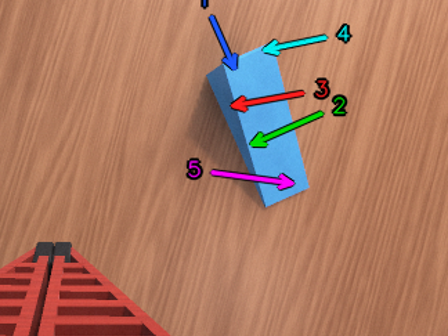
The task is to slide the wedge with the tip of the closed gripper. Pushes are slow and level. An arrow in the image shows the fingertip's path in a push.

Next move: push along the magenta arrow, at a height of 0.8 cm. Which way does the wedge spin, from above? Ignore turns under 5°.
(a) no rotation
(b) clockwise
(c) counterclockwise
c
